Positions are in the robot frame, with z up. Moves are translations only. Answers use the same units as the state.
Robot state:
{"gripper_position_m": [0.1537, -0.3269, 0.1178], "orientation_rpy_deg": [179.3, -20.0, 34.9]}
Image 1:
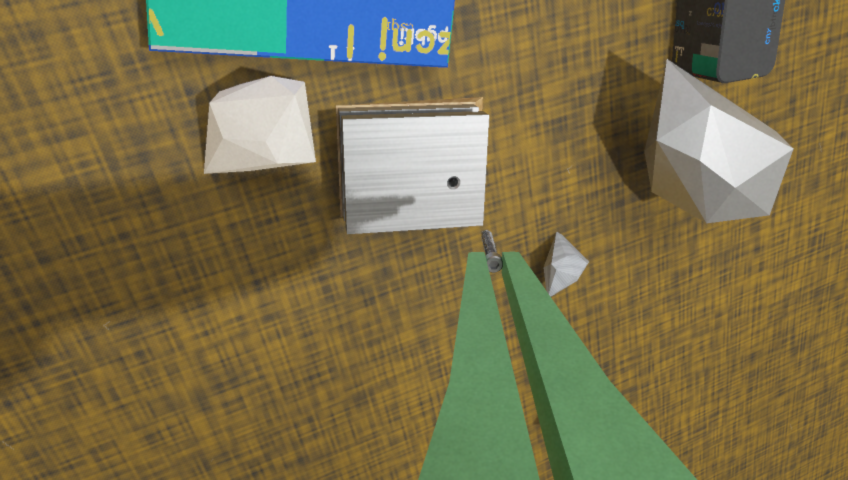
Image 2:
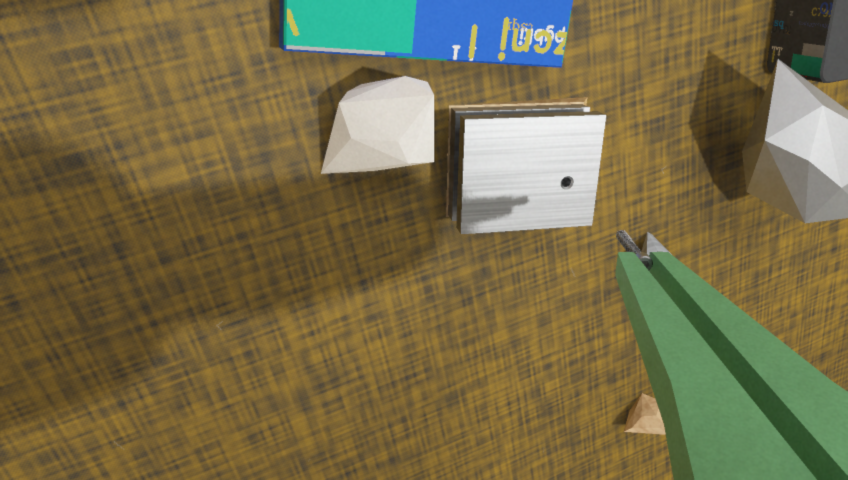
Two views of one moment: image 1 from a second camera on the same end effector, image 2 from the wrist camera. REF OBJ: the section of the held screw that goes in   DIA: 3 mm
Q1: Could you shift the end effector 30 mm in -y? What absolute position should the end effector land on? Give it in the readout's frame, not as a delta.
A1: [0.1537, -0.3569, 0.1178]
